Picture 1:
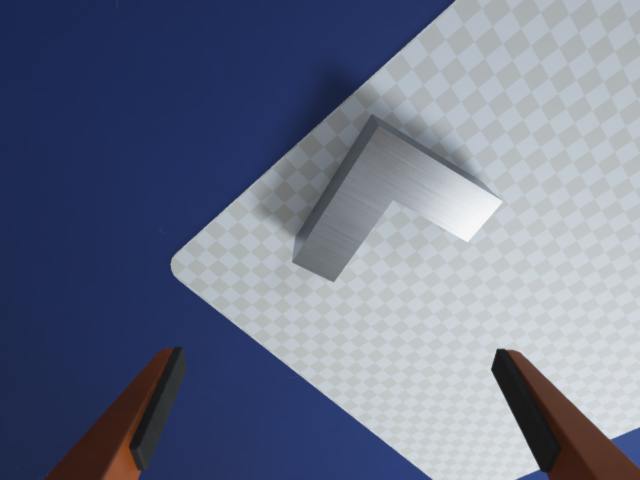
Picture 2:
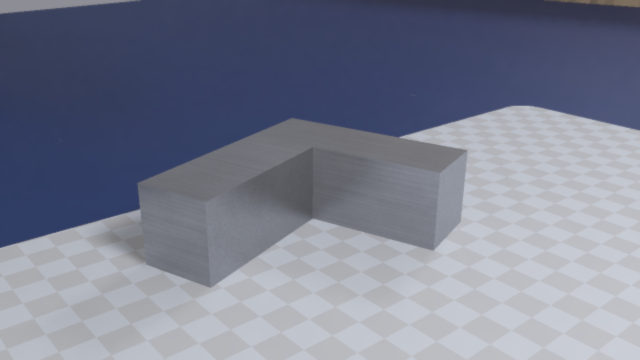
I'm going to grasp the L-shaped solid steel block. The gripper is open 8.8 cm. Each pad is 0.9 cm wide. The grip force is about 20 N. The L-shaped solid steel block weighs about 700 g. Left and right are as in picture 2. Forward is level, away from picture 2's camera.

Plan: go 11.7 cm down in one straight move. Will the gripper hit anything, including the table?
Yes
